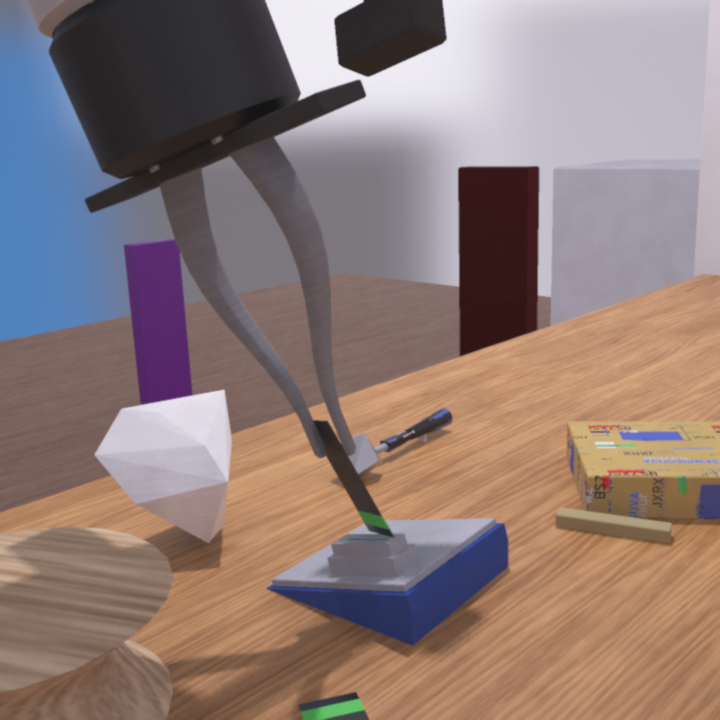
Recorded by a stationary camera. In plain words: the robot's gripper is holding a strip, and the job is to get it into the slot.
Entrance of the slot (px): [367, 538]
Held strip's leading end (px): [381, 533]
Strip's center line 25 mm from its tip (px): [351, 481]
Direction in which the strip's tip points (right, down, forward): [0.47, 0.86, 0.20]
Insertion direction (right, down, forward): [0.25, 0.97, 0.09]
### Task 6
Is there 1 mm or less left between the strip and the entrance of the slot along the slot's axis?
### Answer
Yes
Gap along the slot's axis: 0.6 mm
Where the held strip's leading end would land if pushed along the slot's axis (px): [381, 535]
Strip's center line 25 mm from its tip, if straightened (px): [365, 473]
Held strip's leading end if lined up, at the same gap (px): [366, 537]
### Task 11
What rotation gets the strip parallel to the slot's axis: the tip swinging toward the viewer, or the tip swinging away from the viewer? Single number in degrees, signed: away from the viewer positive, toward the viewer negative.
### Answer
-7
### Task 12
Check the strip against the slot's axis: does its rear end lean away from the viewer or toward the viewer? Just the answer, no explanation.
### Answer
Toward
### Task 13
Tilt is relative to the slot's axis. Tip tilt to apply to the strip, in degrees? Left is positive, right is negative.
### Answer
+15°
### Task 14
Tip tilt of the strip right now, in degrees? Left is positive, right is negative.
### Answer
-15°
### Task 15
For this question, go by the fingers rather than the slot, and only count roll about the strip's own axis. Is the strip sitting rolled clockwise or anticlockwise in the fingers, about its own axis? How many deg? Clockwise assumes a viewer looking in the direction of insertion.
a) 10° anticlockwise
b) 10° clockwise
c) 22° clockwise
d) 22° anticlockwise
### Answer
c
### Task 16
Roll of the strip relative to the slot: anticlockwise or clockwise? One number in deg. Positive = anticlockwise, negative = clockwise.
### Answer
-22
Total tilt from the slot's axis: 16°
